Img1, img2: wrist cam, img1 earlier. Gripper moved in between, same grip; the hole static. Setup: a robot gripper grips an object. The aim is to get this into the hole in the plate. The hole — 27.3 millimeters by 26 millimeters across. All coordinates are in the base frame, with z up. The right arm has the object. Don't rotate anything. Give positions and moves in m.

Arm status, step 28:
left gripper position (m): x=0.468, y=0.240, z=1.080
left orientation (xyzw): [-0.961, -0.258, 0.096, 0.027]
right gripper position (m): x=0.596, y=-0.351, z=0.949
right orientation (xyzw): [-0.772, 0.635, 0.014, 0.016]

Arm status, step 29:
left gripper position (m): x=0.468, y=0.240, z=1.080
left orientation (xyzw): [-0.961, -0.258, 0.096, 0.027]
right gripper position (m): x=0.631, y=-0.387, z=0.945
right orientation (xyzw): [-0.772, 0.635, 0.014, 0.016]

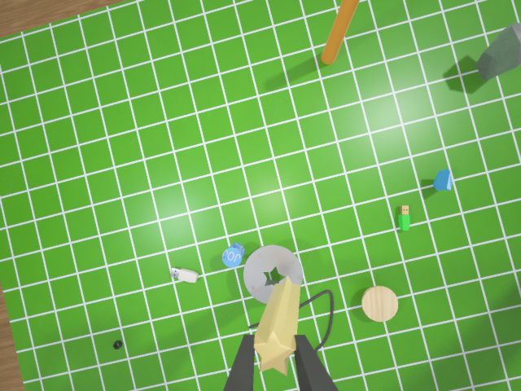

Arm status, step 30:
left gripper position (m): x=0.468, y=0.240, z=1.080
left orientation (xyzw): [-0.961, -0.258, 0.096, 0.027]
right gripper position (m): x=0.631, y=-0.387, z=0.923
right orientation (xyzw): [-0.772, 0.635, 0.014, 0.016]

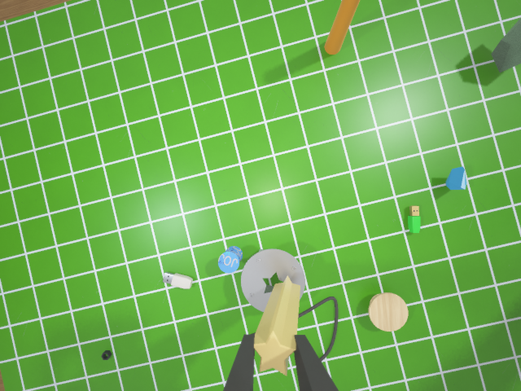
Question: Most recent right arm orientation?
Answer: [-0.772, 0.635, 0.014, 0.016]
